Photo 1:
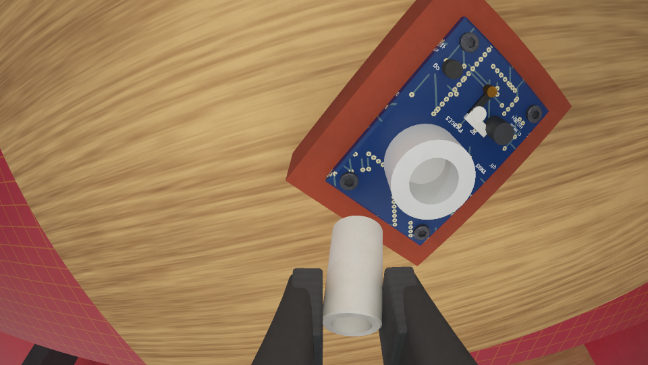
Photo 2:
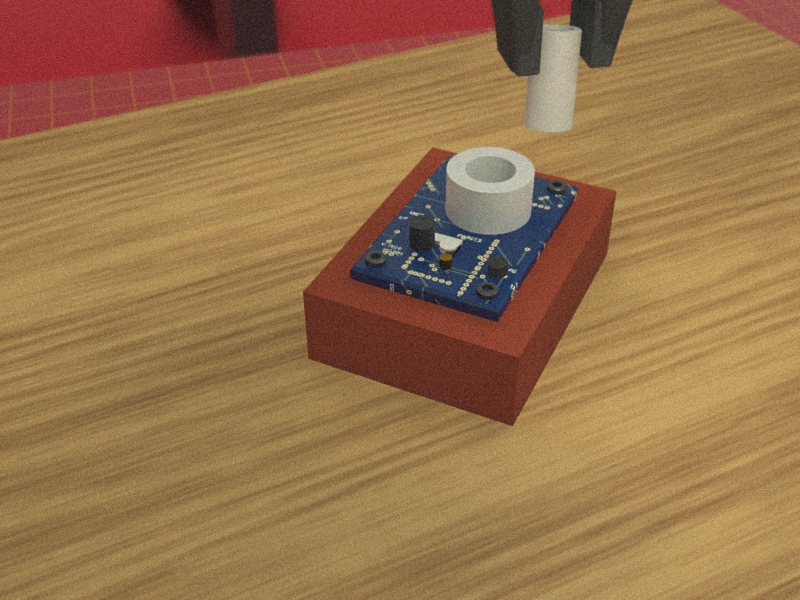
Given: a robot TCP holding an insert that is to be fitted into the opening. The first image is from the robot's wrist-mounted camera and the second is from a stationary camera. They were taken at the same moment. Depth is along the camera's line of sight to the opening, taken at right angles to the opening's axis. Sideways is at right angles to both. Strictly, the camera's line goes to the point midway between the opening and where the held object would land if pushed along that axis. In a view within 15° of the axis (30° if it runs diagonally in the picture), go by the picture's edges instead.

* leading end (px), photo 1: (357, 232)
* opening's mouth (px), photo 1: (434, 182)
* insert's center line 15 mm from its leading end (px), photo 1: (354, 275)
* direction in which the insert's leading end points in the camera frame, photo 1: [0.11, -0.67, 0.74]
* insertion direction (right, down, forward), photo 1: [0.02, -0.46, 0.89]
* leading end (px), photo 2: (547, 126)
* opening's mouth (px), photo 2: (490, 169)
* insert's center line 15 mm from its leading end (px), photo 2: (552, 77)
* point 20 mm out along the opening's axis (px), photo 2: (494, 108)
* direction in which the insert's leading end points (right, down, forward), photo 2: [-0.03, 0.92, 0.39]
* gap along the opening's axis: 3.8 mm
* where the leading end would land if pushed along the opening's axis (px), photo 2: (546, 137)
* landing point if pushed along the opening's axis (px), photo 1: (356, 225)
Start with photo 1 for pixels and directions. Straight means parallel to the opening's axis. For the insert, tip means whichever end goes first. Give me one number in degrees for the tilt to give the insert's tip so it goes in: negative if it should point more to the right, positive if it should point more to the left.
+10°
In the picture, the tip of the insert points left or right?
right
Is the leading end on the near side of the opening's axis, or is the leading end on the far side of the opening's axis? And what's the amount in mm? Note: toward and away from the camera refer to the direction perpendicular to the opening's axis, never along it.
far side, 6.1 mm
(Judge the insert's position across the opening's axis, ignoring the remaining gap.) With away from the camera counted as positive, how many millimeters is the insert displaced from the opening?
6.1 mm
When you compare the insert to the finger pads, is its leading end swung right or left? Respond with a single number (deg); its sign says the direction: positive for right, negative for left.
6
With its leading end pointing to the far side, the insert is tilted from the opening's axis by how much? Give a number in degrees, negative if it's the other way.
-12
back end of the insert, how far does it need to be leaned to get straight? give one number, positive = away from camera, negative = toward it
-12°
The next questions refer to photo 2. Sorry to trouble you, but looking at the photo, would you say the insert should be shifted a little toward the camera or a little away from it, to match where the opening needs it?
toward
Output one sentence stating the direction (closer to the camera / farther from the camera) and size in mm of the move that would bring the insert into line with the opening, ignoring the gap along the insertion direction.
Move it 21.2 mm closer to the camera.
